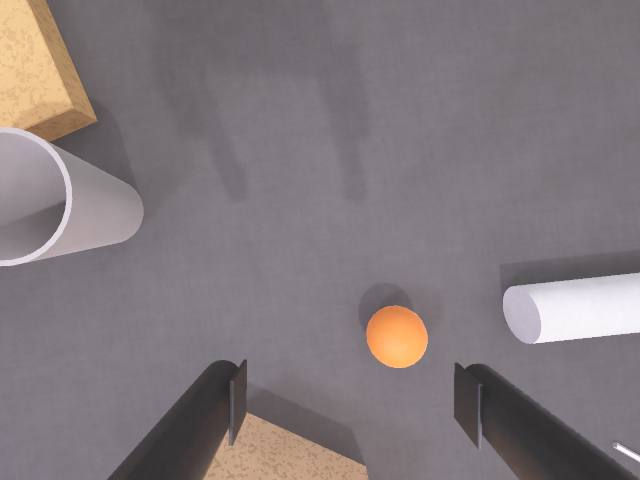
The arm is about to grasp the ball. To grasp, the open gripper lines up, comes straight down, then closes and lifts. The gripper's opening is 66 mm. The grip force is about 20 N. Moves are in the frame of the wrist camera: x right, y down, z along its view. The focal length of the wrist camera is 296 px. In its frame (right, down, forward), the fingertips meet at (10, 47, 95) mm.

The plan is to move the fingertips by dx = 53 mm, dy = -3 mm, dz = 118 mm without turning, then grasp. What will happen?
A finger catches its edge, and pushes it aside.

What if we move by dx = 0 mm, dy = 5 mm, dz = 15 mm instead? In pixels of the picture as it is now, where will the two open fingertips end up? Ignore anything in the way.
(257, 380) and (435, 383)

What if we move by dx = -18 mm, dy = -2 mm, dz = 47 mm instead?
(233, 333) and (372, 334)
